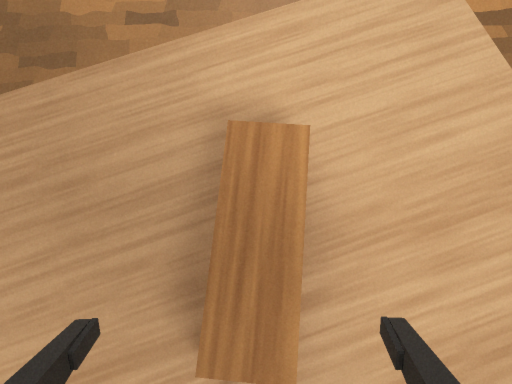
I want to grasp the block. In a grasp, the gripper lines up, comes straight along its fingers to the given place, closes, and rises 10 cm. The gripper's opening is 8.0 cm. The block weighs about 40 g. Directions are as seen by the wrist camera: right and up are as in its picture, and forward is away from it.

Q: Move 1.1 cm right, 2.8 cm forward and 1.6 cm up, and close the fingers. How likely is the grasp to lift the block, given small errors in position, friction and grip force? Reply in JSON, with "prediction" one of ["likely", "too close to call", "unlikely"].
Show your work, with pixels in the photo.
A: Open fingertips: [161, 256] and [387, 253]
Their height above the table: 1.7 cm
Way in: clear.
The fingers overlap it by 0.9 cm from their tips.
Width at the pads: 3.1 cm
Once gripped, the pads press on it head-on.
Weight: about 40 g
Center of mass: [259, 245]
The pads can hold that.
Answer: {"prediction": "likely"}

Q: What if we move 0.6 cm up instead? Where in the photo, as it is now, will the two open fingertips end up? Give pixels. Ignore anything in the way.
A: [99, 303] and [379, 301]

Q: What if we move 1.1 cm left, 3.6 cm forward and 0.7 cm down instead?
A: [108, 313] and [319, 311]

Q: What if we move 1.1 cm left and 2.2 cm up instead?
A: [63, 250] and [341, 247]

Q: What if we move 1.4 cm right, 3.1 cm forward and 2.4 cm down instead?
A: [170, 363] and [391, 362]
